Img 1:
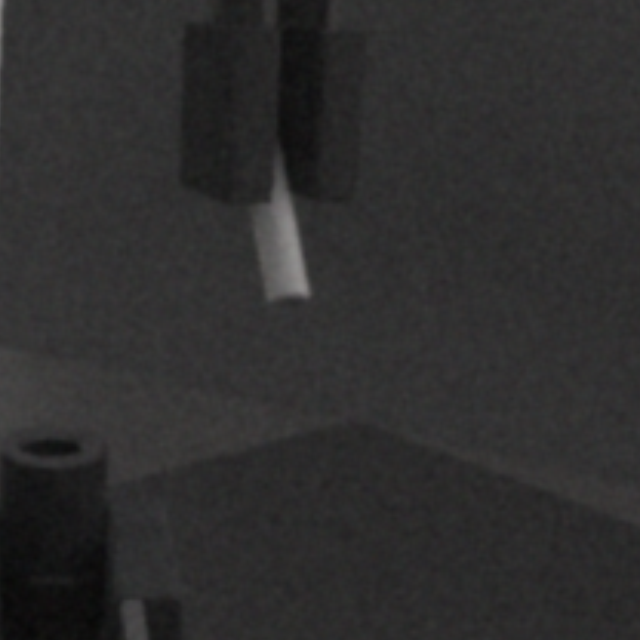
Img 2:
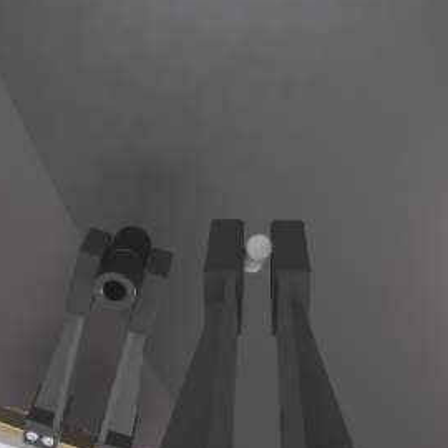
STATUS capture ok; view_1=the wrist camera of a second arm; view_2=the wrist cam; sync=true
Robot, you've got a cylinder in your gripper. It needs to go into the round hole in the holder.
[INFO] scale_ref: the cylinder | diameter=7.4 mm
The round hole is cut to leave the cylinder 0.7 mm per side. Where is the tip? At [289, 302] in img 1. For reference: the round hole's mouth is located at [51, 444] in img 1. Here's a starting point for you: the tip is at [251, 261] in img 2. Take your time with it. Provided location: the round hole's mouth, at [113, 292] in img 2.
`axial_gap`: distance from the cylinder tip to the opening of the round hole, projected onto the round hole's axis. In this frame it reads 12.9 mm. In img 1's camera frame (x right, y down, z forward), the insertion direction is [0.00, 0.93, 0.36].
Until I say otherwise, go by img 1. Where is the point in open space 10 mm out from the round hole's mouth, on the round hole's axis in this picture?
[51, 380]
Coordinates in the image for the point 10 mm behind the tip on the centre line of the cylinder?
[279, 250]
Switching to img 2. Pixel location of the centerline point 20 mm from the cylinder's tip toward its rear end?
[255, 254]
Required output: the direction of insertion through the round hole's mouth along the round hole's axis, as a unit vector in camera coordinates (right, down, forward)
[0.00, -0.38, 0.92]
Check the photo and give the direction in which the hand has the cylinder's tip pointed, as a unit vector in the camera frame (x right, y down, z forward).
[-0.07, 0.20, 0.98]
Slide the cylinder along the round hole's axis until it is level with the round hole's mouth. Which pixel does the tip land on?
[251, 244]
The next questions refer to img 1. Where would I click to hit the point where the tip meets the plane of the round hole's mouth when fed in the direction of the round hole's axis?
[284, 372]
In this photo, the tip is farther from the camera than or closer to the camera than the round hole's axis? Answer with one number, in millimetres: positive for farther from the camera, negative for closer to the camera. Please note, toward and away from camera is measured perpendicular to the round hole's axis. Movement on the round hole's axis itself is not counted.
40.4
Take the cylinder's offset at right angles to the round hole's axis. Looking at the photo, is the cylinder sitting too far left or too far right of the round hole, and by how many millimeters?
Too far right, 37.6 mm
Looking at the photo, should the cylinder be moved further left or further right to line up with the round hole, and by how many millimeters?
Further left, 37.6 mm
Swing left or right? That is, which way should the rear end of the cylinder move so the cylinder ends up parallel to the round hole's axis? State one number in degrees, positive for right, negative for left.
10.2
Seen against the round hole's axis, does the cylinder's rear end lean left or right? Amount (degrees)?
10.2° left
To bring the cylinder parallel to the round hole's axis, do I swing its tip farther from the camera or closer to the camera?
Farther
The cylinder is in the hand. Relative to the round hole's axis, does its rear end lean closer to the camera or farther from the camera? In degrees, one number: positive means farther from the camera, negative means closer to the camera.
32.9
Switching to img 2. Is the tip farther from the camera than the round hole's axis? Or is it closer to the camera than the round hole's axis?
Closer
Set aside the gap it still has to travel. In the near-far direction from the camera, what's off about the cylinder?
It's too near the camera.
